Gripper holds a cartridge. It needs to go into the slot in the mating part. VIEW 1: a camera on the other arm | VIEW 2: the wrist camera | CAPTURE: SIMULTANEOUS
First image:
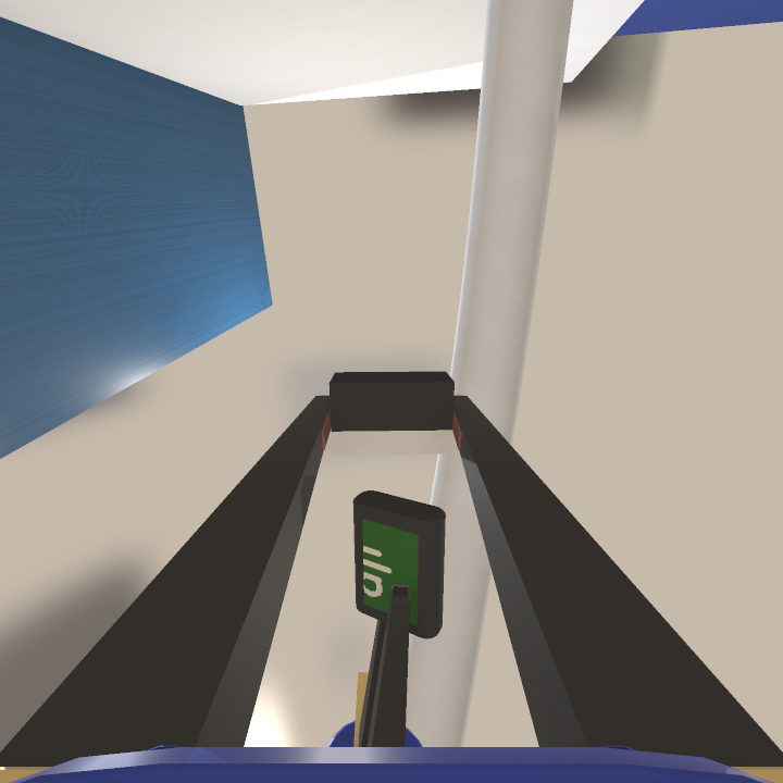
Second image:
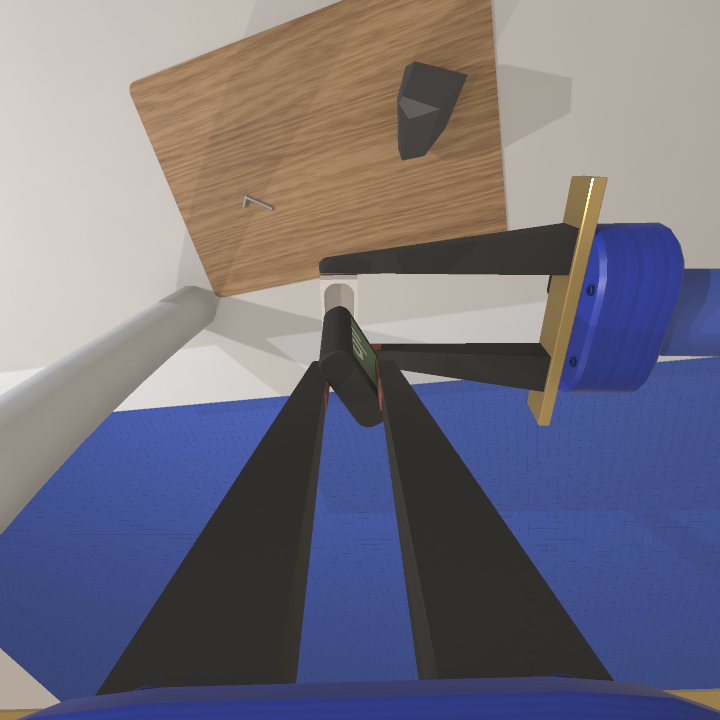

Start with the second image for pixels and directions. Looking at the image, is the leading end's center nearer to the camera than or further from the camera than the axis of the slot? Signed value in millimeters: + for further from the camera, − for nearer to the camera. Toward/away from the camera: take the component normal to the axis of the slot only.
2.0
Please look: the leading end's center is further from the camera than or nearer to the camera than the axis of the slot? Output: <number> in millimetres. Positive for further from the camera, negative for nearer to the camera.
2.0
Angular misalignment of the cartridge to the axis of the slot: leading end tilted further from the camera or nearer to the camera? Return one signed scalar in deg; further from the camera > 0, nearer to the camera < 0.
0.0
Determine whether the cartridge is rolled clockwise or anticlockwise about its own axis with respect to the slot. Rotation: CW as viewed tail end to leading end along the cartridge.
anticlockwise
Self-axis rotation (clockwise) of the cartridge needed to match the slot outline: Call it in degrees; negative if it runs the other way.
30.3
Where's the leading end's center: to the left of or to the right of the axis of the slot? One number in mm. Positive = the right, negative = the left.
5.1
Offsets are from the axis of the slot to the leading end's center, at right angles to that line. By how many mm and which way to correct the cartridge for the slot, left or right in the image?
5.1 mm left
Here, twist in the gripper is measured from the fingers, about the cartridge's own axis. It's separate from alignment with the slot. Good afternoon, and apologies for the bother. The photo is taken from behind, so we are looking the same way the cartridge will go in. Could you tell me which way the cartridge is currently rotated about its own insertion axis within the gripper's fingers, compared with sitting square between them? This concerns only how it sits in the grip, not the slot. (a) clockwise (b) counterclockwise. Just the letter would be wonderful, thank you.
b
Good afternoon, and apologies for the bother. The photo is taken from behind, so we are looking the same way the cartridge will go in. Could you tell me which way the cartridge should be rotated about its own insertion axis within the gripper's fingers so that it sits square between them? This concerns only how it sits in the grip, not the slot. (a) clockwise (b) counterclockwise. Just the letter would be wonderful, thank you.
a
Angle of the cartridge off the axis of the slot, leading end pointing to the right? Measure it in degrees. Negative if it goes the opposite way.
0.0
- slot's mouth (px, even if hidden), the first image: (391, 444)
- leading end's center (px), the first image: (397, 504)
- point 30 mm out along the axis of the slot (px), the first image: (391, 523)
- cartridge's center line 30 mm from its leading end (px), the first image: (397, 580)
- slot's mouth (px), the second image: (339, 318)
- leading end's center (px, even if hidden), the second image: (351, 339)
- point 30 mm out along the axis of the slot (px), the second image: (339, 344)
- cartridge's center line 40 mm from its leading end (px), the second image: (354, 384)
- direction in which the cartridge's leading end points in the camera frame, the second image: [-0.04, -0.45, 0.89]
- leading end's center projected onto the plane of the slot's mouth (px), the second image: (350, 322)
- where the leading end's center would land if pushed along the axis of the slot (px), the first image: (397, 450)
